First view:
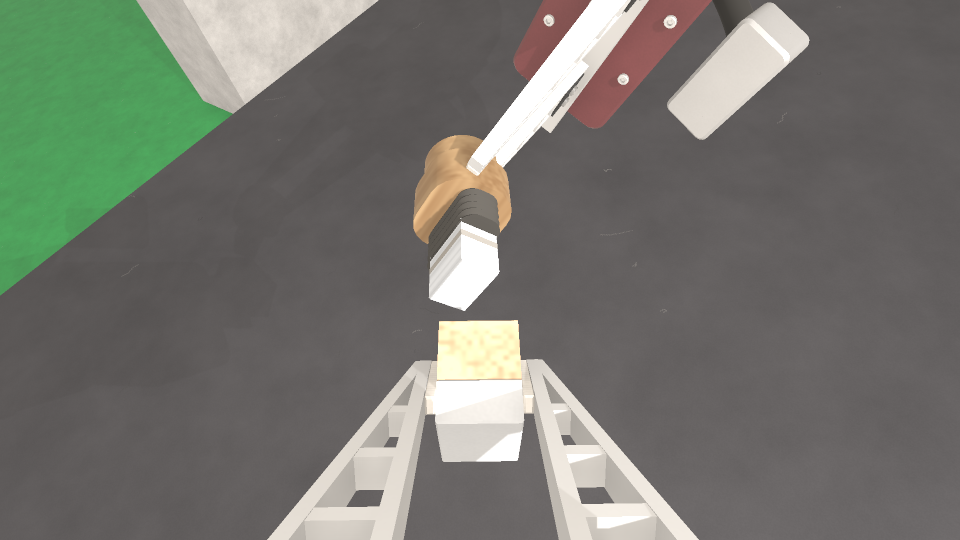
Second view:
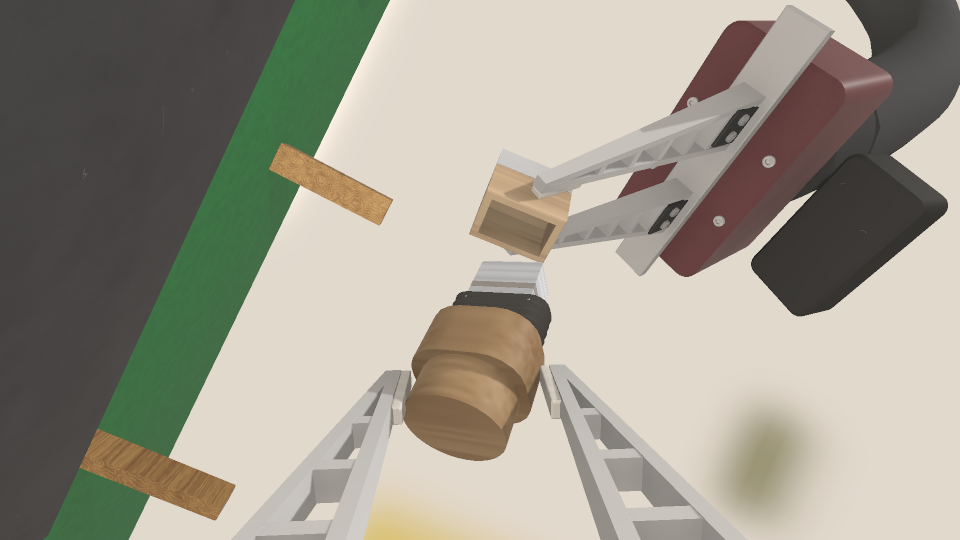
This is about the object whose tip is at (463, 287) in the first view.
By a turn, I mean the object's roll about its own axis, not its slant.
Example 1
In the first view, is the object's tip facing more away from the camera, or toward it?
toward
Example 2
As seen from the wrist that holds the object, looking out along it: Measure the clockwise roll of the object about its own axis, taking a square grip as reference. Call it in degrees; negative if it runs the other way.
-13
